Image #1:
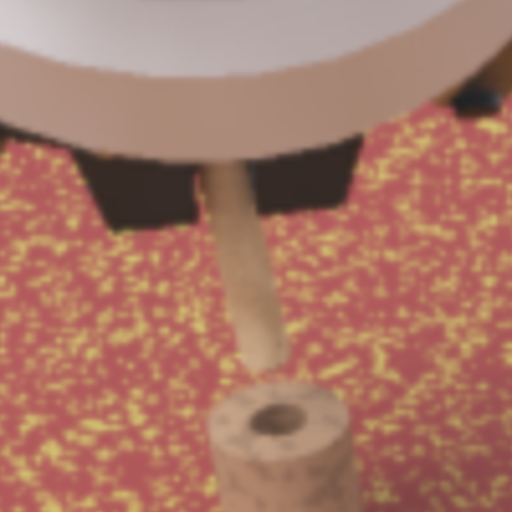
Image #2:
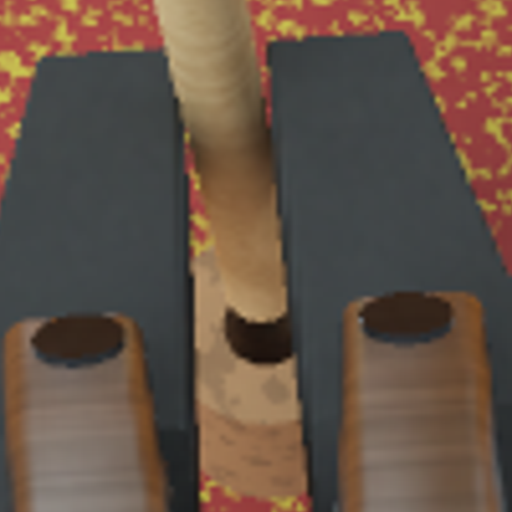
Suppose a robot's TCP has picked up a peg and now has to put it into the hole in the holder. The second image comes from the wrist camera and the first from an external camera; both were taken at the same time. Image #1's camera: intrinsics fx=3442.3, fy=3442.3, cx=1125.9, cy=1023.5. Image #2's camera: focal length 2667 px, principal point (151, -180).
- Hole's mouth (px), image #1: (278, 419)
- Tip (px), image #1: (267, 361)
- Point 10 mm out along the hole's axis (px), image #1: (265, 341)
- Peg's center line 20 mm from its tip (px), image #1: (228, 195)
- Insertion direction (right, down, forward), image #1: [-0.03, 0.72, 0.69]
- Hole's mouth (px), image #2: (265, 325)
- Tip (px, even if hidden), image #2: (262, 289)
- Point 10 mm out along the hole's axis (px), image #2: (263, 275)
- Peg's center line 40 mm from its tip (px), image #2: (206, 27)
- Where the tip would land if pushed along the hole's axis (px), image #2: (264, 326)
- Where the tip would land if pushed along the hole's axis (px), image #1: (277, 420)

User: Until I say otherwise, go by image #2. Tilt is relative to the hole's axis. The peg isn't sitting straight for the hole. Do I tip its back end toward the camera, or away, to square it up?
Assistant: Toward

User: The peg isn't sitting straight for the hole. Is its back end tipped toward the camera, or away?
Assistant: Away

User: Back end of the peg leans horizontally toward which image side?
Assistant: Left
